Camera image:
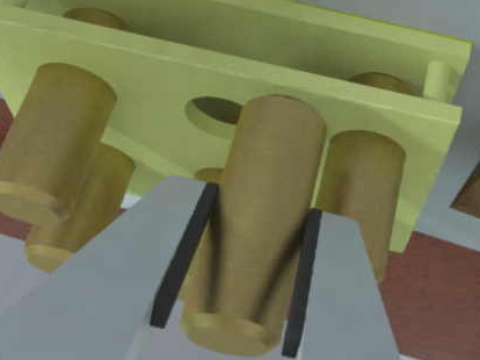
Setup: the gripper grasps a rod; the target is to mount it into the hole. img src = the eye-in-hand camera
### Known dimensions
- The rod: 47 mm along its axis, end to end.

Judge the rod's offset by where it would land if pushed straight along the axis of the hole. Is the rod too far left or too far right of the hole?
right
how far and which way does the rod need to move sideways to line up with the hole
12.2 mm left
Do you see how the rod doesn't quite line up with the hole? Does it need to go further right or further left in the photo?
It needs to go further left.
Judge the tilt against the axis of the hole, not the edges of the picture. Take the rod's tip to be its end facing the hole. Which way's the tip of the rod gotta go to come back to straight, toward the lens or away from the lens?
Toward
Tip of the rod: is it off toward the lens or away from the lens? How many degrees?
Away from the lens, 2°
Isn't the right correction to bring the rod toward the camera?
No
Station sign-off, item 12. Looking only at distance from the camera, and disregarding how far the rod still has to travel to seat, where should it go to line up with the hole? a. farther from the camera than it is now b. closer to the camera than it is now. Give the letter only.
a
